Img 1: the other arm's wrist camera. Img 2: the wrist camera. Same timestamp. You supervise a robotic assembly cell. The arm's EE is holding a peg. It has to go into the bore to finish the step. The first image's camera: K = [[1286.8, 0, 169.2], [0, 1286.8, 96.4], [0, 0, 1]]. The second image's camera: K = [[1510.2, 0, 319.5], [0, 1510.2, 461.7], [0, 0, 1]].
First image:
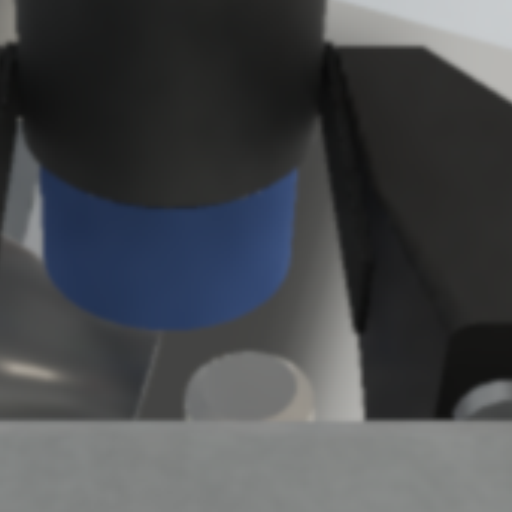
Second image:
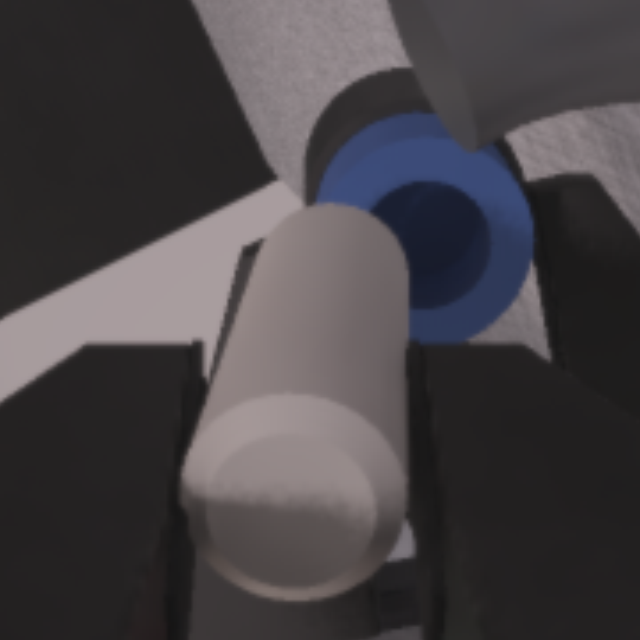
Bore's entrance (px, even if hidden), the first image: [166, 247]
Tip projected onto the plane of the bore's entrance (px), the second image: [328, 208]

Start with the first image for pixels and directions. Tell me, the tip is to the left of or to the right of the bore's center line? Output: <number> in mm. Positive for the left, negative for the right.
-9.7

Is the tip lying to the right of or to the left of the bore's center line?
Right
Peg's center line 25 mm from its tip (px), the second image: [317, 356]
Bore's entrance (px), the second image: [425, 246]
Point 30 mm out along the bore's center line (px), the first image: [162, 454]
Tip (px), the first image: [249, 385]
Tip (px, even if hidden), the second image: [332, 273]
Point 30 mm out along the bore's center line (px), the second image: [447, 330]
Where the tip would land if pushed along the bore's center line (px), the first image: [260, 209]

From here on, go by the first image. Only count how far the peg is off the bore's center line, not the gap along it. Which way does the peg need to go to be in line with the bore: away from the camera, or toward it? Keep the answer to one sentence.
It needs to go toward the camera.

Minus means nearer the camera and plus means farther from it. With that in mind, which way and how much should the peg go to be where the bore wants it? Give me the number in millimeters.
-7.3 mm

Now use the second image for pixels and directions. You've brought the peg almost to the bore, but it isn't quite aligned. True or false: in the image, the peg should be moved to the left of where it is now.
False

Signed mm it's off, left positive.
10.3 mm

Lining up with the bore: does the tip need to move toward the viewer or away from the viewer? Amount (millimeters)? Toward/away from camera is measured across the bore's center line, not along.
Away, 6.4 mm

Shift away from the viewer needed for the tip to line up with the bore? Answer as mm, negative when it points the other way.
6.4
